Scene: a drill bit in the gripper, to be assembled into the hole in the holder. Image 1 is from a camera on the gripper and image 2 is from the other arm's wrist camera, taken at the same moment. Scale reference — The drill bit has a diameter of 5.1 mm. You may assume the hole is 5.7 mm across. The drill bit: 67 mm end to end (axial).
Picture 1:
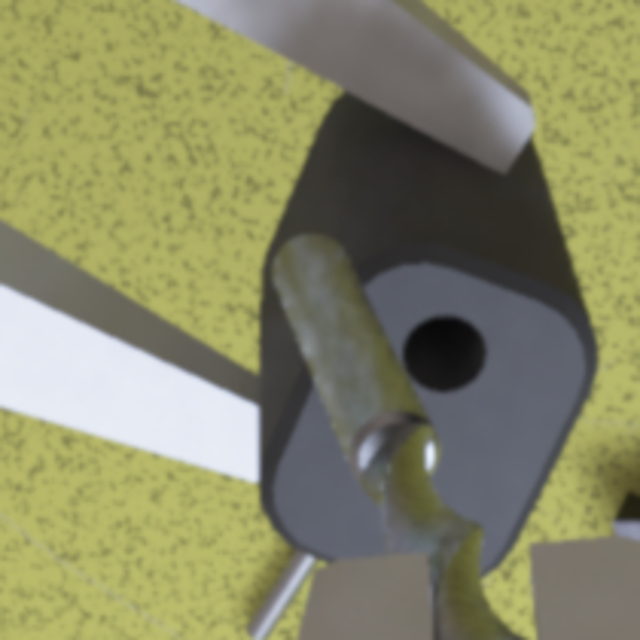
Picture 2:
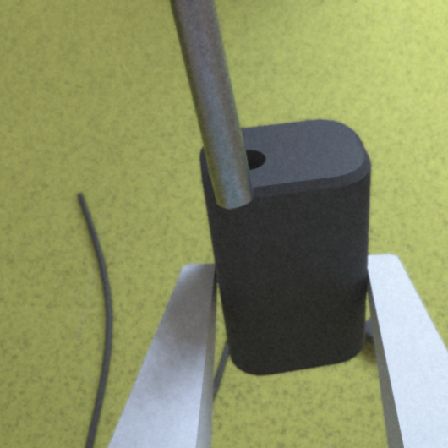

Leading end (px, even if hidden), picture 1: (309, 267)
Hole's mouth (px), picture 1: (444, 354)
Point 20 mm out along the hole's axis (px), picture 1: (466, 489)
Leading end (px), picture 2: (235, 201)
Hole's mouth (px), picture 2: (246, 159)
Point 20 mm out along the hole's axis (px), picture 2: (232, 27)
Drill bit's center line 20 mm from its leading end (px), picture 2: (204, 54)
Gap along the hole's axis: 0.4 mm
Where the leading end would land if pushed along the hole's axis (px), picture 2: (236, 204)
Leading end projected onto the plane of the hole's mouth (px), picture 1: (309, 265)
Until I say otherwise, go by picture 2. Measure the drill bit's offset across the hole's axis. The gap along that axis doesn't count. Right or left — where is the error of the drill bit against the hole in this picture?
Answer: Left
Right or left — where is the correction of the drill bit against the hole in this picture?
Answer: Right
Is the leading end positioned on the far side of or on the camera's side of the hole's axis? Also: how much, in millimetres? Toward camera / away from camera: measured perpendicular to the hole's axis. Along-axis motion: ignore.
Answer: Camera's side, 10.8 mm
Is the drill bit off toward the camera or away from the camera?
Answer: toward the camera
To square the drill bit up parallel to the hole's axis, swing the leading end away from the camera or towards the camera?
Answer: Away
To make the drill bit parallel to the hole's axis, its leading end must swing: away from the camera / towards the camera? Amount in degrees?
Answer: Away, 6.8°
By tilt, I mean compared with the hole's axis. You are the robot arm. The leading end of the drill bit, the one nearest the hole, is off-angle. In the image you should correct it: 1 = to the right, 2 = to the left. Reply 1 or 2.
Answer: 2
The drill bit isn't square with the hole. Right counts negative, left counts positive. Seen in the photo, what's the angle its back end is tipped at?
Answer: 4.7°
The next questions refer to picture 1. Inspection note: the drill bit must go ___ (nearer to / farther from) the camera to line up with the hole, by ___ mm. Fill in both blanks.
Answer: Farther from, 7.3 mm
